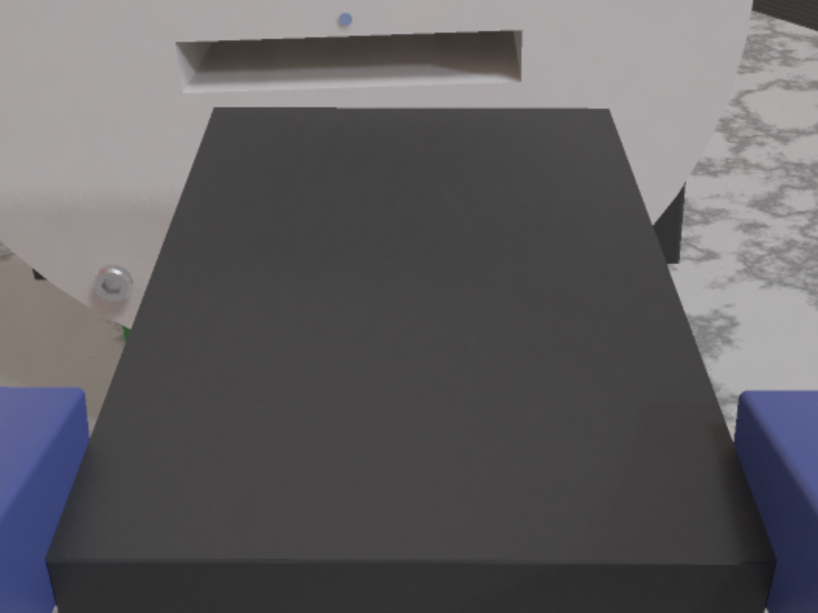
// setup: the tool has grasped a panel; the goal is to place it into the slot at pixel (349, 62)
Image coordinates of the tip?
(411, 130)

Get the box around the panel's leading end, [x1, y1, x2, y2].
[214, 106, 608, 153]

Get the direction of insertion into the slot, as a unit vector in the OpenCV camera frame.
[0.03, -0.50, 0.87]

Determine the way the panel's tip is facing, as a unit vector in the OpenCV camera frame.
[0.00, -0.53, 0.85]

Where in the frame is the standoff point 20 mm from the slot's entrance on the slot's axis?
(338, 107)

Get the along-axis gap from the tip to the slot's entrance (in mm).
29 mm

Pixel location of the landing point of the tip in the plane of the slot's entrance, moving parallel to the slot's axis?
(416, 60)

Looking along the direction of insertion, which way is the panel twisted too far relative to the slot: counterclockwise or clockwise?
clockwise

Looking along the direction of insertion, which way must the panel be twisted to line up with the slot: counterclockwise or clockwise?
counterclockwise

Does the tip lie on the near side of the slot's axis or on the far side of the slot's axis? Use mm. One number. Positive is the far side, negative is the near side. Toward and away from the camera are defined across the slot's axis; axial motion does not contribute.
-2

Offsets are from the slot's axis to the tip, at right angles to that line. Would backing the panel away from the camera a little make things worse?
No

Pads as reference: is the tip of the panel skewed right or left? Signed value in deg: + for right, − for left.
-0.1

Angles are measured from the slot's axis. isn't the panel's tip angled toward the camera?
yes

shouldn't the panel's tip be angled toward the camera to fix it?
no
